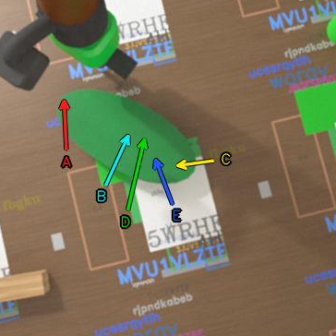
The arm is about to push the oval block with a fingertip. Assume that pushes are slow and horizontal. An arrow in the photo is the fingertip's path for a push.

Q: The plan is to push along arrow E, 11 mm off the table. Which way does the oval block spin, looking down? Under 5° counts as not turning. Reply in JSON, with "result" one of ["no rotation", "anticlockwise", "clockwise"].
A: {"result": "anticlockwise"}

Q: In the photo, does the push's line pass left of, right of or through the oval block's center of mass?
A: Right of it

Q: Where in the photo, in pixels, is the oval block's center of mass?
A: (127, 137)

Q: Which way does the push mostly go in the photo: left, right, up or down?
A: up

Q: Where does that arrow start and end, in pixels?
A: From (172, 203) to (155, 160)
